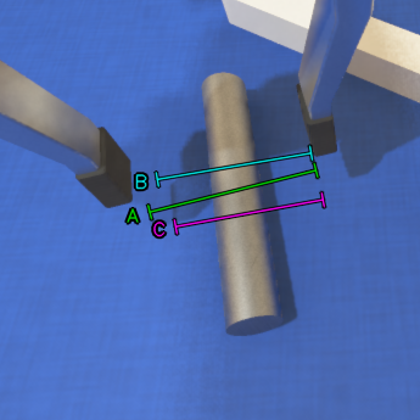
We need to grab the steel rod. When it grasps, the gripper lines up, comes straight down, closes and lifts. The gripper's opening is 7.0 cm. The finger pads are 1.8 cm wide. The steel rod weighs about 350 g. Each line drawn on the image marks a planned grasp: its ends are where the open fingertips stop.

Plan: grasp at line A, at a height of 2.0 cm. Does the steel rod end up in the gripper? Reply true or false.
false
